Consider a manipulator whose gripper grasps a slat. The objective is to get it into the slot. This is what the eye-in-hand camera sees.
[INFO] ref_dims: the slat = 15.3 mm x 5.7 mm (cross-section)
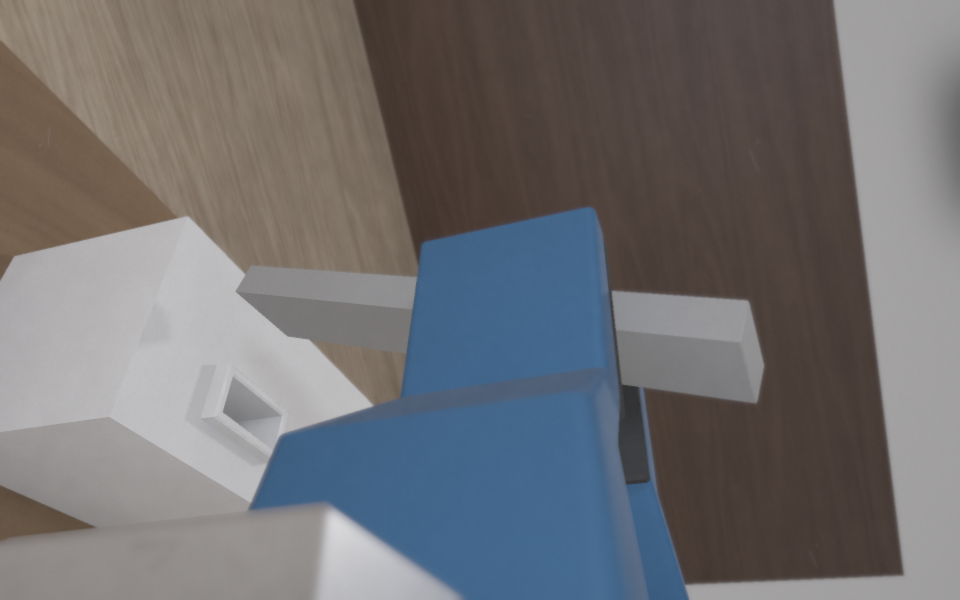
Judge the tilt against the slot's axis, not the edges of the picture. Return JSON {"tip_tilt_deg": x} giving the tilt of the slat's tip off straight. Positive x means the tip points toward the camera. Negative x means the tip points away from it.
{"tip_tilt_deg": -15.4}

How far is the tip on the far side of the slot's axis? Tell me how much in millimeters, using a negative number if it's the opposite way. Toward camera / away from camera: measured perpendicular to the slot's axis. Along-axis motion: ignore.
-3.7

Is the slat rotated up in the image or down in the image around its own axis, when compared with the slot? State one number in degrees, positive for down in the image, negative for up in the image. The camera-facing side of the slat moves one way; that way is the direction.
0.3

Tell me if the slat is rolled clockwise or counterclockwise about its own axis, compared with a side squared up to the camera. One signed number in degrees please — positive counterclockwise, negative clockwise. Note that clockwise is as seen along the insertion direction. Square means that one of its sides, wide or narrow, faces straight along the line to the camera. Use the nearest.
-28.9

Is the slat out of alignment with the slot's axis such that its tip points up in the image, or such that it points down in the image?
Up

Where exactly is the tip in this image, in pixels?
(269, 302)

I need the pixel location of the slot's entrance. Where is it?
(255, 414)

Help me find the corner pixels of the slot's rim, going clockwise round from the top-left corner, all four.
(234, 375), (283, 415), (275, 450), (224, 411)

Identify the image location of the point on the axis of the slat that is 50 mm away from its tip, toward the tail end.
(500, 327)

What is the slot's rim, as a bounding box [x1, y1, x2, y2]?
[224, 375, 283, 450]

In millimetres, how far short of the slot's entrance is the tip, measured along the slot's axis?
8.9 mm

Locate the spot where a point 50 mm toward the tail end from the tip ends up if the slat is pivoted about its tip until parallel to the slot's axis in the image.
(528, 254)

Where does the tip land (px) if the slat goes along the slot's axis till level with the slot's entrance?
(228, 309)

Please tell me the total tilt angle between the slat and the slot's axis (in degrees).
19.9°
